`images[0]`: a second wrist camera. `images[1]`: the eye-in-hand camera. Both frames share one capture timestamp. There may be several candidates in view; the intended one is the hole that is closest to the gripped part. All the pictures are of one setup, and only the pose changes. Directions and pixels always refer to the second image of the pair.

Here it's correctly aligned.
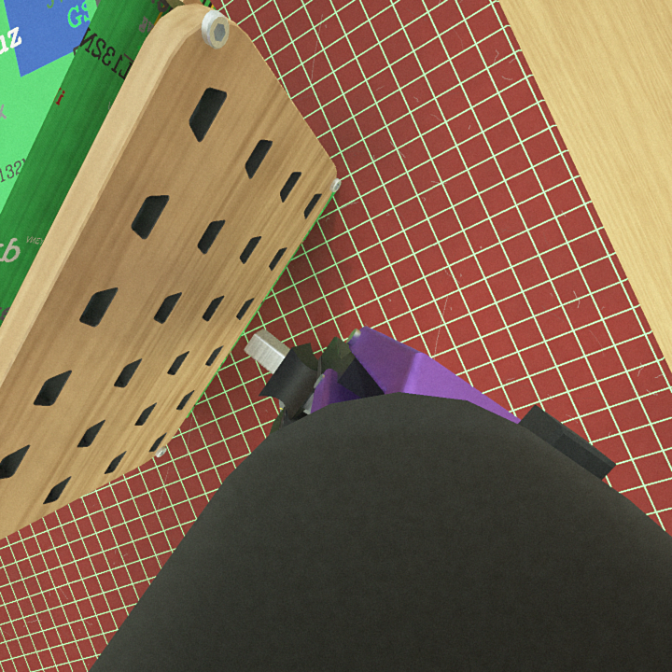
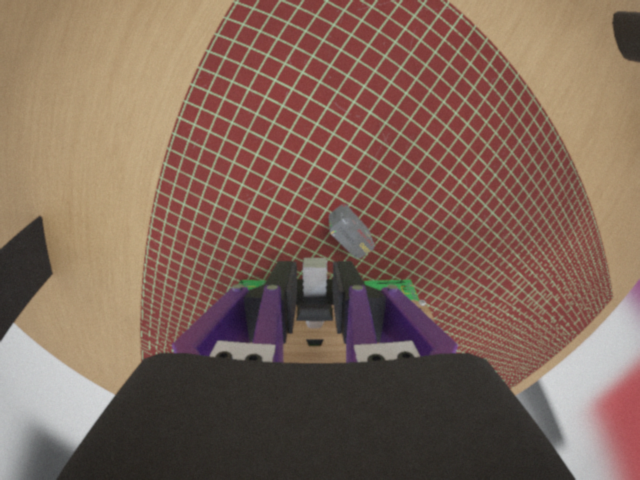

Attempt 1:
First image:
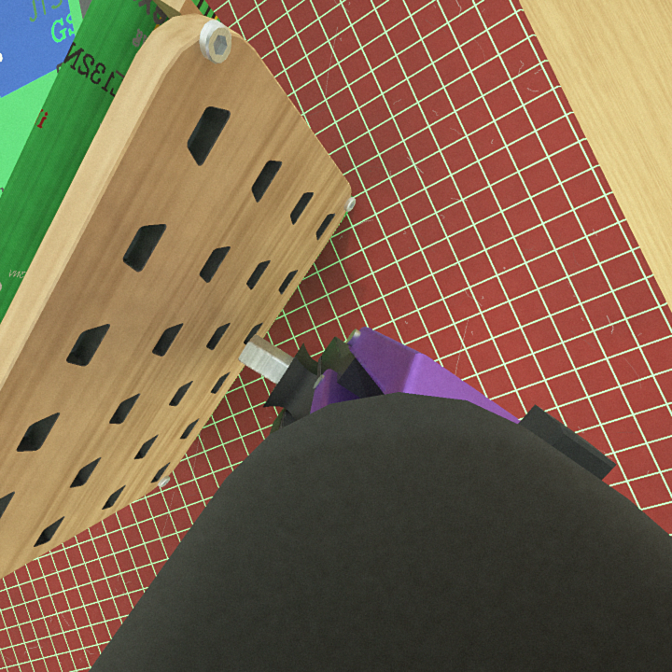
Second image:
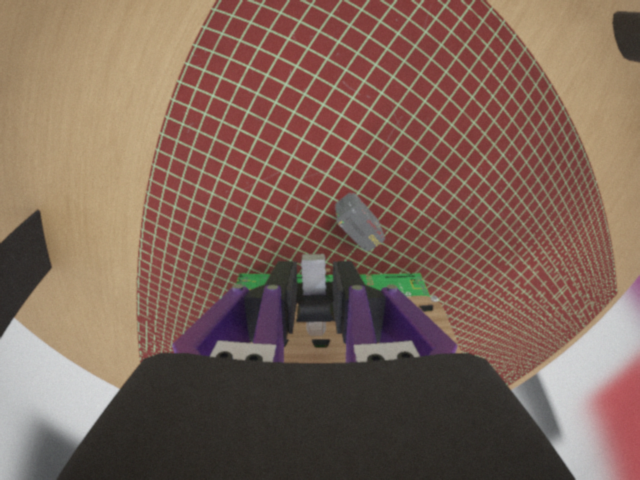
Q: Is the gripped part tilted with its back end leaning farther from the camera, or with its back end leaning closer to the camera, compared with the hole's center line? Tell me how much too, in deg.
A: 16° farther
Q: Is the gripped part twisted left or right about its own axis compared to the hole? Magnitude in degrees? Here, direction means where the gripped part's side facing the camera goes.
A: 0°
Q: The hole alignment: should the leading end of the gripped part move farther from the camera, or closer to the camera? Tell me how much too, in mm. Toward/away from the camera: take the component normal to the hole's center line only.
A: 0.8 mm closer

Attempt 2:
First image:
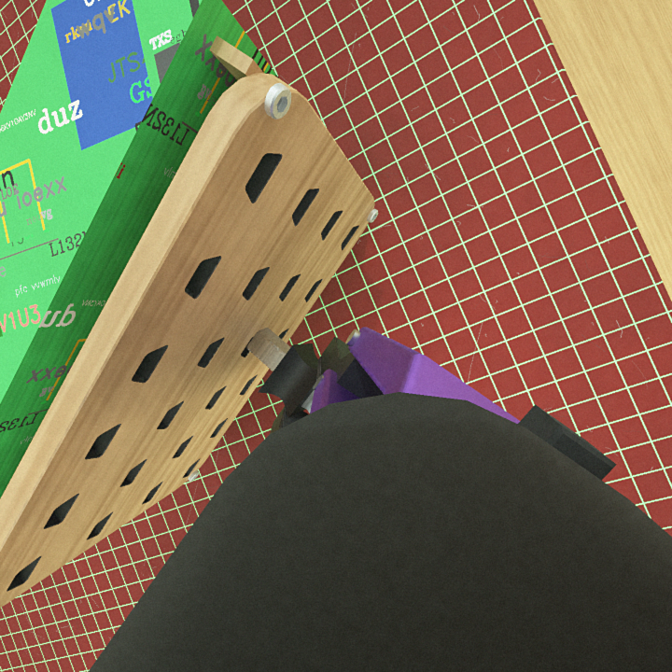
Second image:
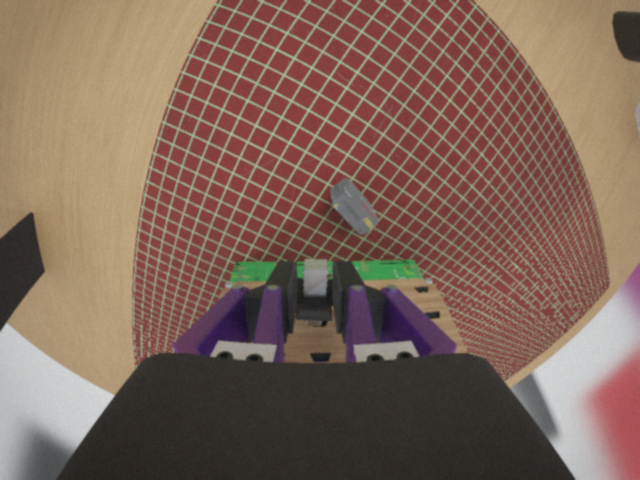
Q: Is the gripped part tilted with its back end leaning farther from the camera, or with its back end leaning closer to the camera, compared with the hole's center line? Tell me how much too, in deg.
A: 2° closer
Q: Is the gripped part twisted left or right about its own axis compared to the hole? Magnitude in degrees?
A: 3° left
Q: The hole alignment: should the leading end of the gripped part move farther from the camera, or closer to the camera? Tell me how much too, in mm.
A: 0.1 mm farther
